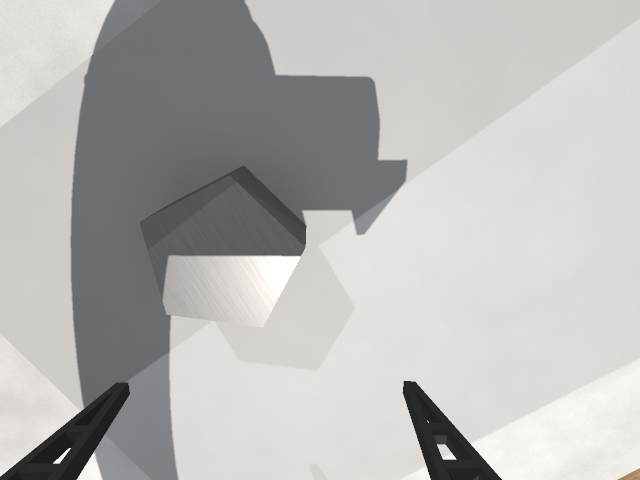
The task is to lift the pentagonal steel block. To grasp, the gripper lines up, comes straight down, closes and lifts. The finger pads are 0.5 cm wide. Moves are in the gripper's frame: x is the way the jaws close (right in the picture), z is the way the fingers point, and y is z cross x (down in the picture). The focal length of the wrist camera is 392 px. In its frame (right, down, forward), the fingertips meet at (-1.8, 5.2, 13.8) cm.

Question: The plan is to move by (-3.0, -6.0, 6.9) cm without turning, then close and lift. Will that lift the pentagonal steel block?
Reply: No.

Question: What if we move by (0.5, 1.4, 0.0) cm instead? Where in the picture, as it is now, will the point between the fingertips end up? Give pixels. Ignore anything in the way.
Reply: (281, 419)

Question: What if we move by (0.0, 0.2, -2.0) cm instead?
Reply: (261, 433)

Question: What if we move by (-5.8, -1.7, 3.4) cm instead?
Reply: (135, 299)

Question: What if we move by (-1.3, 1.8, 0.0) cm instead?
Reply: (232, 429)

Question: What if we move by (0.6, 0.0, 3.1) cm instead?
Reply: (289, 340)

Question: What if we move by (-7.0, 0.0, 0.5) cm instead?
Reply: (73, 378)

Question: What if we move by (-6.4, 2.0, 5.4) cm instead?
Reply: (148, 351)
